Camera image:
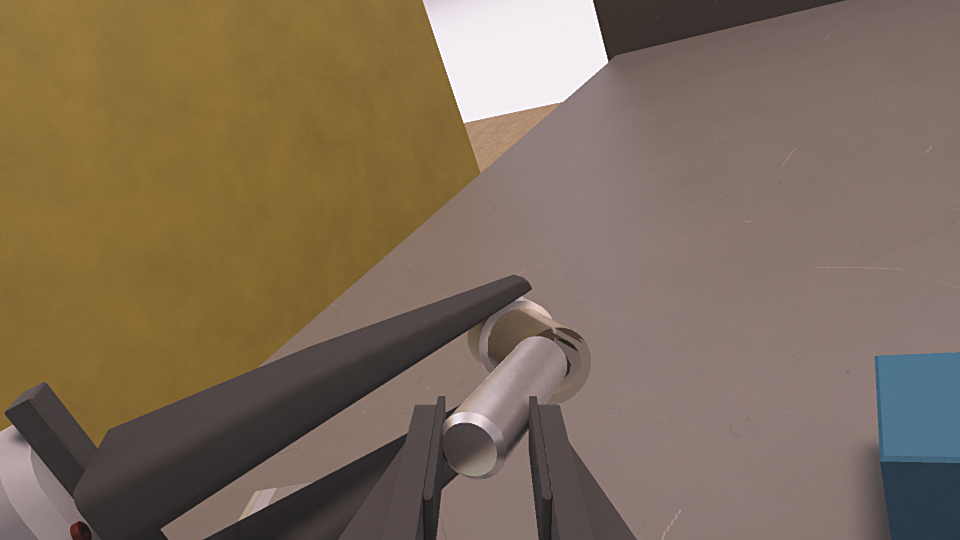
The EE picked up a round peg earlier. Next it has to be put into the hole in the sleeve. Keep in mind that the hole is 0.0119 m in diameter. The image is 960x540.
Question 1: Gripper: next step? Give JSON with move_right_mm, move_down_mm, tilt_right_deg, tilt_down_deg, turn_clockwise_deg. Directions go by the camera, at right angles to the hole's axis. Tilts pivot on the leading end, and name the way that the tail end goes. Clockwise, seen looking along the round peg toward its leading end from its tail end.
{"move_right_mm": 4.6, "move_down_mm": 2.4, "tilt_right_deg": 40, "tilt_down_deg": -4, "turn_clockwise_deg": 0}
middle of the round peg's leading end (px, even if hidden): (541, 361)
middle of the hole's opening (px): (555, 366)
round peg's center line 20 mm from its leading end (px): (510, 399)
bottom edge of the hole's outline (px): (554, 393)
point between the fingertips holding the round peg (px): (487, 421)
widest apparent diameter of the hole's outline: 57 px
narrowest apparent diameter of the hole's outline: 49 px
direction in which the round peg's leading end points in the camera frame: [0.35, -0.23, 0.91]
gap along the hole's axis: 3 mm
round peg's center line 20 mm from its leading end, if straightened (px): (586, 391)
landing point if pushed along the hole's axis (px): (535, 357)
